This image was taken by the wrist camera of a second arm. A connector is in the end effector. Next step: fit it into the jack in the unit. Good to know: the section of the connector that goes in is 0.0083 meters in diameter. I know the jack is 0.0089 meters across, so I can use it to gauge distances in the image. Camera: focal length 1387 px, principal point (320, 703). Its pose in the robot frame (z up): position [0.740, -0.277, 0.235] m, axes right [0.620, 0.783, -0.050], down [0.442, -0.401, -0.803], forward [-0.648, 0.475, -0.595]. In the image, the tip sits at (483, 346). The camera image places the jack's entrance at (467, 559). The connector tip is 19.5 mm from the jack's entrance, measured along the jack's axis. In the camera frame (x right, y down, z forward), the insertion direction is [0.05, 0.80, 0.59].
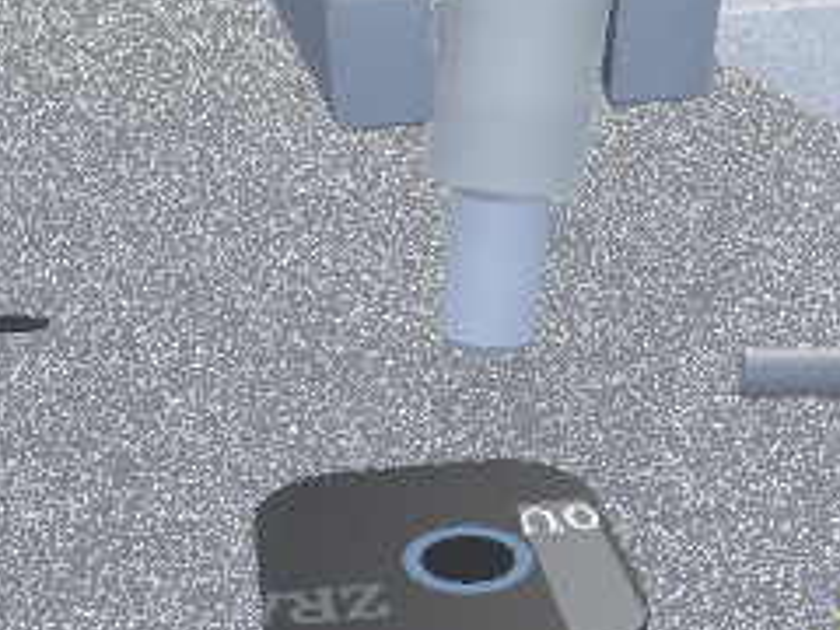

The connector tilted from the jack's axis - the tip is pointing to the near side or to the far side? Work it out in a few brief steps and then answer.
If it were straight, the connector would be seen about 68° from end-on
It's seen about 74° from end-on
Its rear end leans 74 - 68 = 6° to the far side, so its tip points to the near side
Final answer: Near side
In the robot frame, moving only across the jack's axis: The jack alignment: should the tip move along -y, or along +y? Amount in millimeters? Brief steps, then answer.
Move right ≈ -1.0 mm, along [0.69, 0.72, 0.00]
Move to the far side ≈ -3.1 mm, along [-0.72, 0.69, 0.00]
y: -1.0 × 0.72 + -3.1 × 0.69 = -2.9 mm
Final answer: 2.9 mm -y
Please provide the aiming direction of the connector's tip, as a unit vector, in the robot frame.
[0.00, -0.14, -0.99]
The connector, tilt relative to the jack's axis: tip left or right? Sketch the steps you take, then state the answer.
Tip at (483, 346)
20 mm back along its center line: (513, 97)
If it were straight, that would be at (488, 101)
The difference has a component of 25.1 px right
At about 12.84 px/mm, that's 25.1 / 12.84 = 2.0 mm
Its rear end leans asin(2.0 / 20) = 6° that way, so its tip points left
Final answer: Left
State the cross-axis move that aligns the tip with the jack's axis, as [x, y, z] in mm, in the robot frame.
[1.5, -2.9, 0.0]
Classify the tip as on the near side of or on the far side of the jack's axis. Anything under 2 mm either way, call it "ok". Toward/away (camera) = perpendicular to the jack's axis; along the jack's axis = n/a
Far side
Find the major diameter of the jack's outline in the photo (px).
96
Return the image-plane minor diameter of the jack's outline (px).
49
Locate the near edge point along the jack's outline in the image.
(467, 584)
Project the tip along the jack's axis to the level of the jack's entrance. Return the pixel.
(479, 542)
